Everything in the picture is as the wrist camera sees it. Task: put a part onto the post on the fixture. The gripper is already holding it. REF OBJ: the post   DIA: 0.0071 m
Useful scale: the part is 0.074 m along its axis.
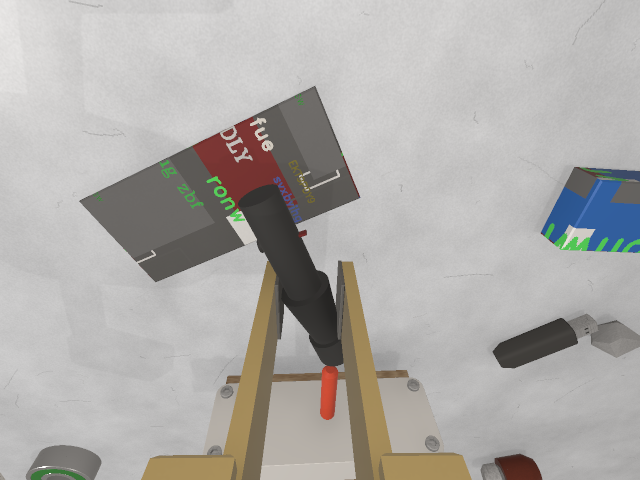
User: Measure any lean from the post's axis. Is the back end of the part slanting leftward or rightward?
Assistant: It slants leftward.

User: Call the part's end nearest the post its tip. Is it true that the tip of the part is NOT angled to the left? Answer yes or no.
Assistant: yes

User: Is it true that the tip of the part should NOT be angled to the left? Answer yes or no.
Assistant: no

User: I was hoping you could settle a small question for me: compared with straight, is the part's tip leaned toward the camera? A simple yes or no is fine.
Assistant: No

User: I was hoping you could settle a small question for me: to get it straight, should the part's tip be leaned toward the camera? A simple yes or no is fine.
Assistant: Yes

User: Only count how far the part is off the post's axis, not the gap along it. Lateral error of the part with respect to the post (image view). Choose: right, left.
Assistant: Right
